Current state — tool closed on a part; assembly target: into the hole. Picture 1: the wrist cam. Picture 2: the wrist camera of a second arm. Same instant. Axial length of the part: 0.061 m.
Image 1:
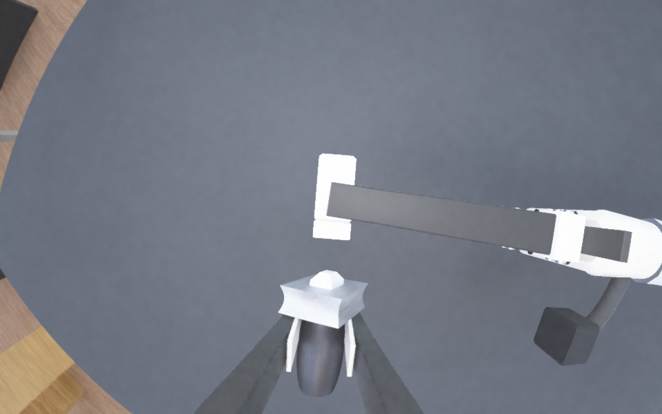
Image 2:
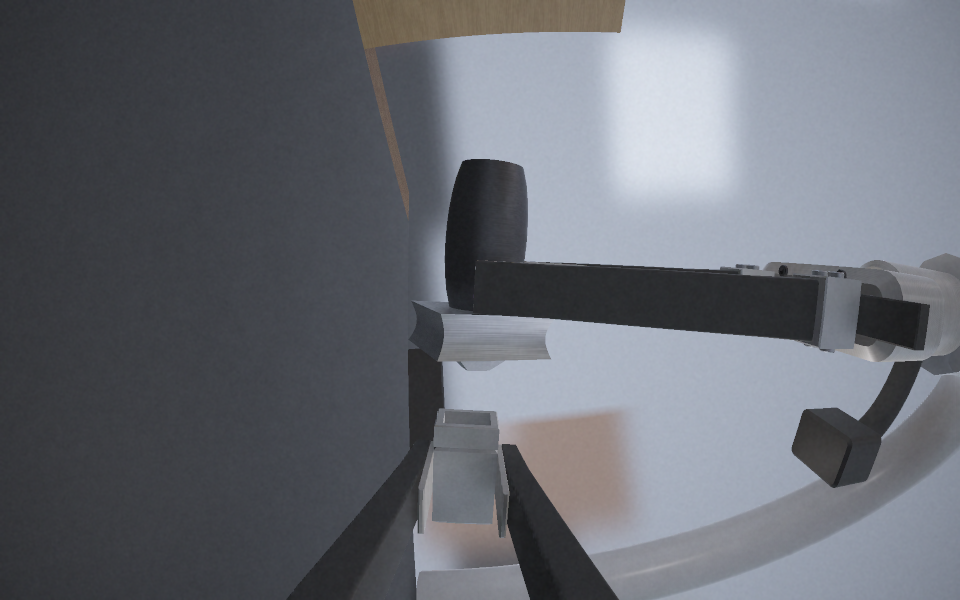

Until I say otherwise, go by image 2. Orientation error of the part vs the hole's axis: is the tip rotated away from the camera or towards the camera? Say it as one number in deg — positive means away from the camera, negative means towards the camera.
-1

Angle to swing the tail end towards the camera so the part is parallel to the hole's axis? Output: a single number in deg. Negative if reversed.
1

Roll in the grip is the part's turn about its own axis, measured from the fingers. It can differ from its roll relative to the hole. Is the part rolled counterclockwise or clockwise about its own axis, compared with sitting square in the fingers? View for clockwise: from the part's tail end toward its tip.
Counterclockwise

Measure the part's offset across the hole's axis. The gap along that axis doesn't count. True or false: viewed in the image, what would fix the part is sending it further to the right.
False

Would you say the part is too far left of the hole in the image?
No

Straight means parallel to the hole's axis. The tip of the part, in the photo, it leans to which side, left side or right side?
left

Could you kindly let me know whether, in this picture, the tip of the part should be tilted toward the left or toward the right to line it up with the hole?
The tip should be tilted toward the right.

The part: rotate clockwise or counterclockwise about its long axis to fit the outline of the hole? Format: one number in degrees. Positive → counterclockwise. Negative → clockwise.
-24
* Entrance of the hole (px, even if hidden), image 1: (331, 236)
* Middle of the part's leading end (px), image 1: (328, 271)
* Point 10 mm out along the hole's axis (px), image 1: (329, 258)
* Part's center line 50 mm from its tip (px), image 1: (318, 368)
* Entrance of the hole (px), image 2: (467, 418)
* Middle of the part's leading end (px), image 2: (475, 368)
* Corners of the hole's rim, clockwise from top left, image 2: (445, 410), (490, 413), (491, 425), (442, 423)
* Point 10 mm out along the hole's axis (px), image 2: (468, 387)
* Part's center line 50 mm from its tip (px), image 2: (489, 202)
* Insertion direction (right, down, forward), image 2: [-0.05, 0.99, 0.11]
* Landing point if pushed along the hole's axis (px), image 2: (472, 418)
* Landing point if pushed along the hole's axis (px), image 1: (331, 236)

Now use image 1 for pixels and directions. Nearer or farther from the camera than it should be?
nearer

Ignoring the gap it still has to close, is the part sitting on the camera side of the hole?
Yes

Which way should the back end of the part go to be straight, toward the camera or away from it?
Away from the camera, by 2°.

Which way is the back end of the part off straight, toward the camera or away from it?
Toward the camera, by 2°.
